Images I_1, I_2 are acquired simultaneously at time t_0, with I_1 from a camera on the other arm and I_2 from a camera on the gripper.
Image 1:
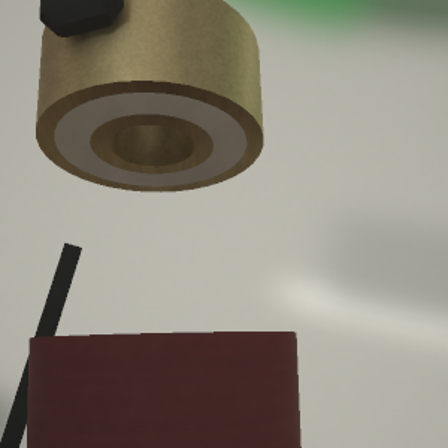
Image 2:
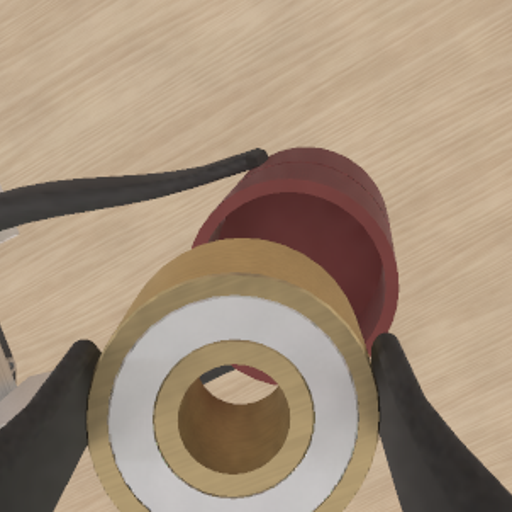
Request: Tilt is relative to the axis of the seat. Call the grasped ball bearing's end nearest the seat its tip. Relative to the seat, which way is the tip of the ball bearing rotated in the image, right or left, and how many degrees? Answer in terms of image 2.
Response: Left, 6 degrees
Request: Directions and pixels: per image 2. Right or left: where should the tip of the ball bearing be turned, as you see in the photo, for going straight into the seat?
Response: right
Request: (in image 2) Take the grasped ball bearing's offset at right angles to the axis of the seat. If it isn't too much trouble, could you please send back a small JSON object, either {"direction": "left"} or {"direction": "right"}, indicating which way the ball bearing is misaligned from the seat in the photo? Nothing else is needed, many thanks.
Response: {"direction": "left"}
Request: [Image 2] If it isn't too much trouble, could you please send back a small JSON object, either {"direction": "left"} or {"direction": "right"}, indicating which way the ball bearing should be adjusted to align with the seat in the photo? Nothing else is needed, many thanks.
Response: {"direction": "right"}
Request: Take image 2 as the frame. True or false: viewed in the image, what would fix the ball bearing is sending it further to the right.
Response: True
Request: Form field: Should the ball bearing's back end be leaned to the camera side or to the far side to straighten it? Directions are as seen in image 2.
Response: The back end should be leaned 5° to the far side.
